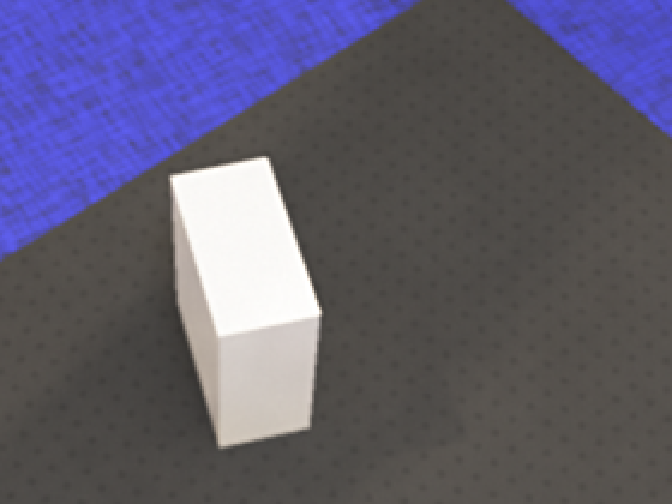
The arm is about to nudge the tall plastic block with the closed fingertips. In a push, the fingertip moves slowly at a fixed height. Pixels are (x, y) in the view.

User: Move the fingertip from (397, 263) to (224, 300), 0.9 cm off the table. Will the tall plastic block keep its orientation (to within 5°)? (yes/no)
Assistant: no

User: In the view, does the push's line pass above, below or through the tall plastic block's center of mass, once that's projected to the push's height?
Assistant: Above it

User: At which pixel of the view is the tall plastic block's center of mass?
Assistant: (242, 306)
